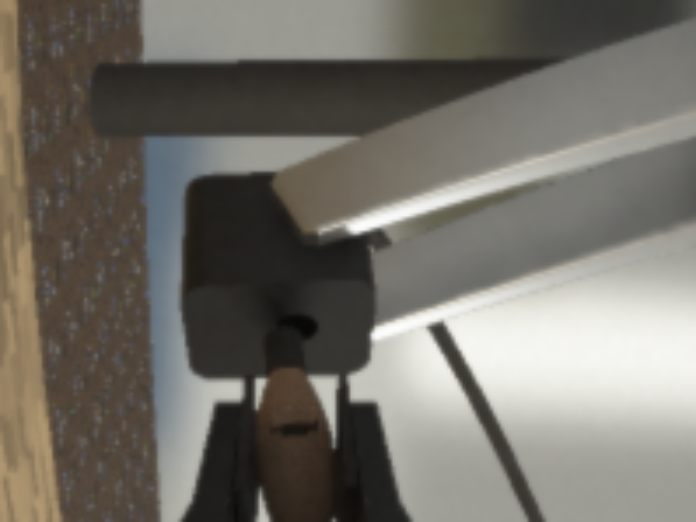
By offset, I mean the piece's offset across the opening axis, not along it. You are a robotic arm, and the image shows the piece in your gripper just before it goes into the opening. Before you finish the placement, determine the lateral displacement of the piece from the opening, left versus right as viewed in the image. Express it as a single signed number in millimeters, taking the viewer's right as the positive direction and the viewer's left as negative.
-2 mm
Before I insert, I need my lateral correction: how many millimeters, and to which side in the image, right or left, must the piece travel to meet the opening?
2 mm, right
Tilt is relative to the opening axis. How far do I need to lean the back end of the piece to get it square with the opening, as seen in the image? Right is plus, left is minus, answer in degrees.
-2°
